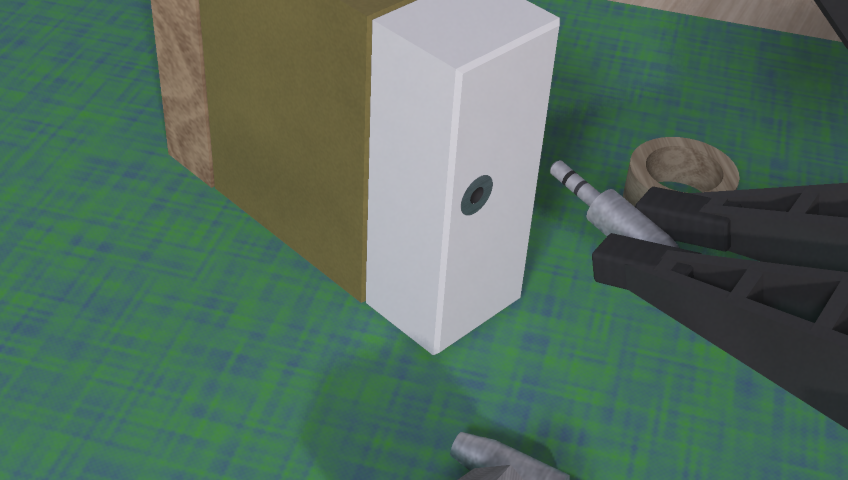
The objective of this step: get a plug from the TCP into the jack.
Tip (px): (554, 165)
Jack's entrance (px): (476, 195)
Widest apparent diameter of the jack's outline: 19 px
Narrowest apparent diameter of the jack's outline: 10 px
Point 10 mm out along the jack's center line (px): (513, 219)
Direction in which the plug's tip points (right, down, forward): [-0.62, -0.60, 0.51]
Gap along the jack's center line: 2 mm
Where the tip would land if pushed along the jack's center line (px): (545, 160)
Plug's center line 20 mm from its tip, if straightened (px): (630, 212)
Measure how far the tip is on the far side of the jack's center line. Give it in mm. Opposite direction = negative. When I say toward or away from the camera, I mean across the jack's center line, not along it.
+16
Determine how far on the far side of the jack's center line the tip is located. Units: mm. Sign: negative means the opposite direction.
+16
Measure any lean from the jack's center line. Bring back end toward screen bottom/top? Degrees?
Toward screen top, 8°
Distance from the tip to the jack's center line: 21 mm
